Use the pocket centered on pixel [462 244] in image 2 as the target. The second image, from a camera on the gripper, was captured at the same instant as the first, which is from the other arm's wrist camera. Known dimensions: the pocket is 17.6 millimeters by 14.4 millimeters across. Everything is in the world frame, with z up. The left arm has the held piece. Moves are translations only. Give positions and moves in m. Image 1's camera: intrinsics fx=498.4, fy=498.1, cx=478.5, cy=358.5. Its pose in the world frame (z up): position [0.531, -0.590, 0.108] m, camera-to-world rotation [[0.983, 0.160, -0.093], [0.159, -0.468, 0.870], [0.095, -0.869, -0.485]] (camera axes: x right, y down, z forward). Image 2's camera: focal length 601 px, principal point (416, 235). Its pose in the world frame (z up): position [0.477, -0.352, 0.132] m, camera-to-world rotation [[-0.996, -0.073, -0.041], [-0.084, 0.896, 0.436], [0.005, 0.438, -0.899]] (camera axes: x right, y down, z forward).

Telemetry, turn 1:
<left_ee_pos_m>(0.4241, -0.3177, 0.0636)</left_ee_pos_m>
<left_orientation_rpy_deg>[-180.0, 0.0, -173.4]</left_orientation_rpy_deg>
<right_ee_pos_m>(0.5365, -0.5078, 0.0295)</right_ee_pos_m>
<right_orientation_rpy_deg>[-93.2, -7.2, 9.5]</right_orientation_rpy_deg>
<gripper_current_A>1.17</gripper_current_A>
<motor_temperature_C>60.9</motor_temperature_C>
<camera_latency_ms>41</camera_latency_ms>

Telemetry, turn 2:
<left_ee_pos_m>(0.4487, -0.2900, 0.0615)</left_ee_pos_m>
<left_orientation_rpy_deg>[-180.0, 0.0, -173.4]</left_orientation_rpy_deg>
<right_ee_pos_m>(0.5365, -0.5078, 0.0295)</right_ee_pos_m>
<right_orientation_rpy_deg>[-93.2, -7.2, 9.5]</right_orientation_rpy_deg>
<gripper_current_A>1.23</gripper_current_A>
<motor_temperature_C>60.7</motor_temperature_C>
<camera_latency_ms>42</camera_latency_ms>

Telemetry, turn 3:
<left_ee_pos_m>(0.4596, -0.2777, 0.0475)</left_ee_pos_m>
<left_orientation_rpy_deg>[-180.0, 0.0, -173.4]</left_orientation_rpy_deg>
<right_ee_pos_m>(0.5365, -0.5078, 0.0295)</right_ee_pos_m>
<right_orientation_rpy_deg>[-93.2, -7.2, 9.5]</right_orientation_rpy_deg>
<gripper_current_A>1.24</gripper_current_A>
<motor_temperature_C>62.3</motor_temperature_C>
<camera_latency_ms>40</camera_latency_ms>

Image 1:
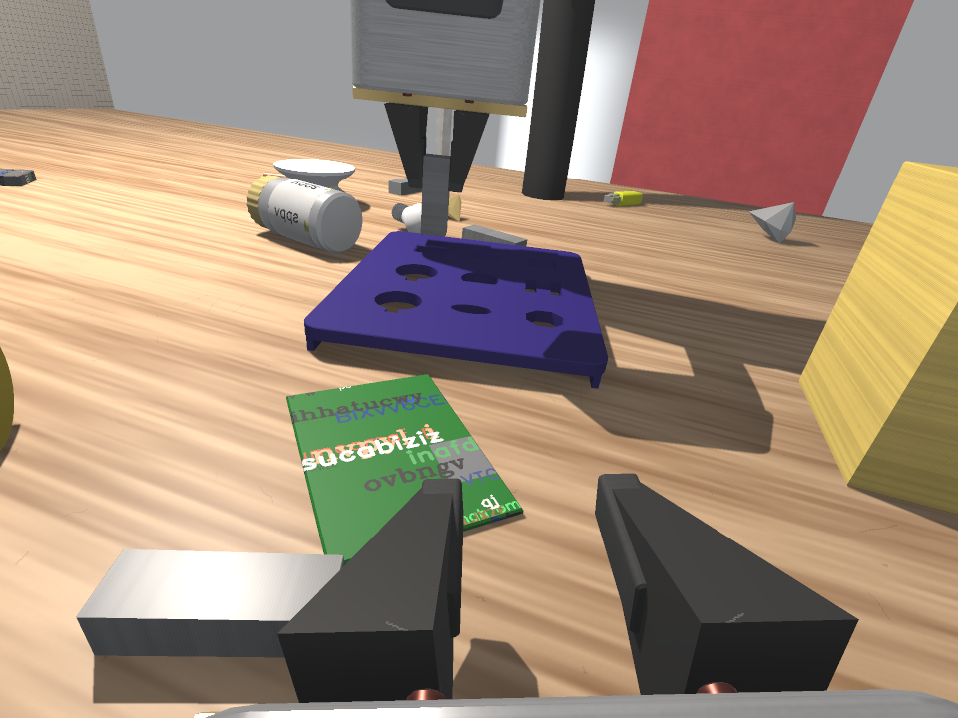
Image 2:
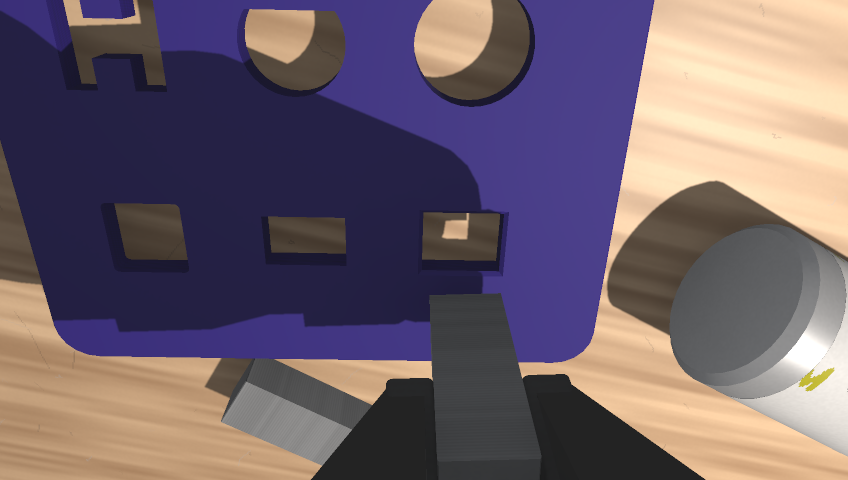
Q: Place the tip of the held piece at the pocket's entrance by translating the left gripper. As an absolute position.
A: (0.4615, -0.2928, 0.0414)
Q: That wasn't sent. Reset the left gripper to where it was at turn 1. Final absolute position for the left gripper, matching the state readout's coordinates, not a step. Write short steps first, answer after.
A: Now at (0.4596, -0.2777, 0.0475)
Move by (-0.0355, -0.0400, 0.0161)
x: 0.4596 - 0.0355 = 0.4241
y: -0.2777 - 0.0400 = -0.3177
z: 0.0475 + 0.0161 = 0.0636
=> (0.4241, -0.3177, 0.0636)
